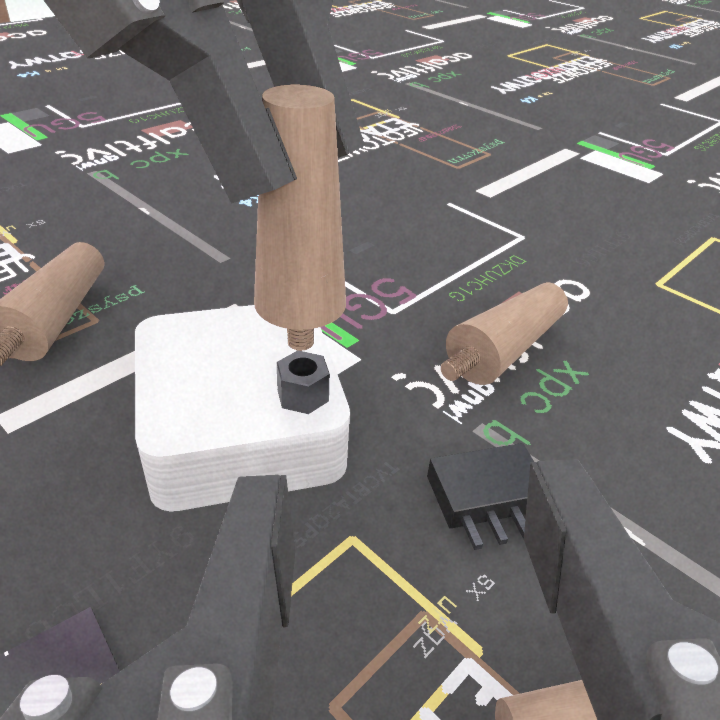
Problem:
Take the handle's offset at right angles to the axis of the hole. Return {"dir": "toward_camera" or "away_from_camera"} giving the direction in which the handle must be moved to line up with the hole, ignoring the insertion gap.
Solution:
{"dir": "away_from_camera"}
